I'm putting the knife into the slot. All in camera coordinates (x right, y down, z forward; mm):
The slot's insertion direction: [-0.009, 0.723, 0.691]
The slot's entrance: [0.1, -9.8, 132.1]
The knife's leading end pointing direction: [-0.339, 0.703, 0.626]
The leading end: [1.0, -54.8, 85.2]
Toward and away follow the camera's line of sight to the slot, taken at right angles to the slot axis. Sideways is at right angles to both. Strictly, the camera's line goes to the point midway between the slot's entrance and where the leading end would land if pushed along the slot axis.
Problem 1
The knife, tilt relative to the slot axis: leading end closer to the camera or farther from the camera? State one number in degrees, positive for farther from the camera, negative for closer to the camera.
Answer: -2
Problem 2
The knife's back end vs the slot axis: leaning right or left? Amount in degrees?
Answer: Right, 19 degrees
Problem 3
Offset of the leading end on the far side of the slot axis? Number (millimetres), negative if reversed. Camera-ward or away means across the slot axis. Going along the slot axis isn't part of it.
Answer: -2.7
